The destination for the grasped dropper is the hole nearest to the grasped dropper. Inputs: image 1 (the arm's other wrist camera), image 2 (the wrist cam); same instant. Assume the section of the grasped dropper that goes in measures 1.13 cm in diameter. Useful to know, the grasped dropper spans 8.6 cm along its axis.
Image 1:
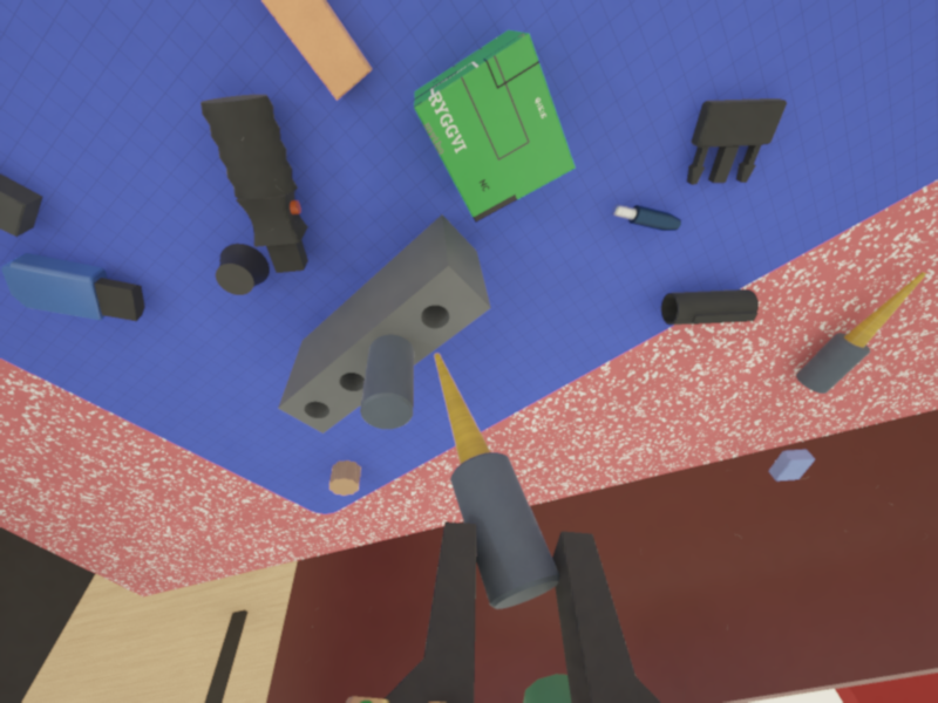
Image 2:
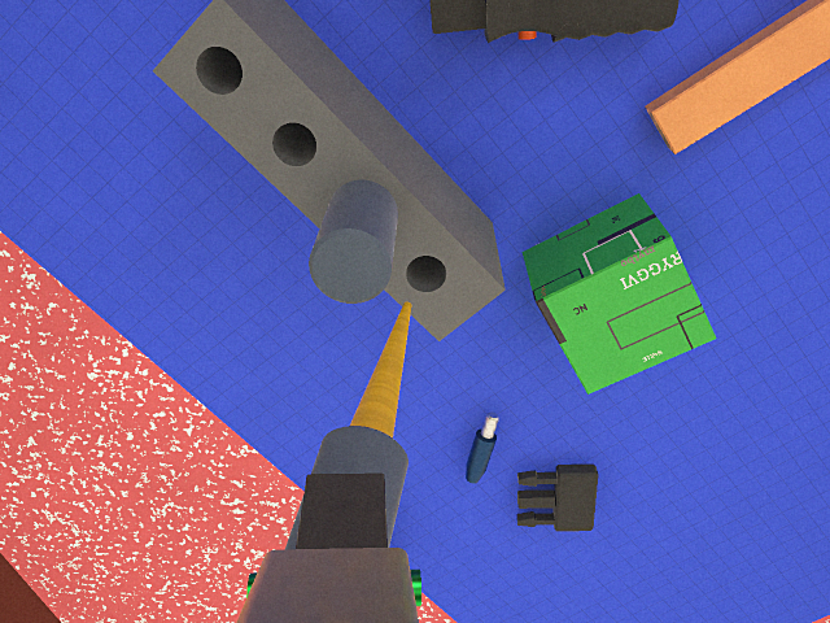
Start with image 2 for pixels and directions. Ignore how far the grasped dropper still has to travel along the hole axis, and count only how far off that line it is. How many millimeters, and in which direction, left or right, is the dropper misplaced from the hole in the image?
4.9 mm, left
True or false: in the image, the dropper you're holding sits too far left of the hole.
True
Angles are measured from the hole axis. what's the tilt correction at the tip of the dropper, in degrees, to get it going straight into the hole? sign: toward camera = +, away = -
-14°
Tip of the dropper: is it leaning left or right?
Right.
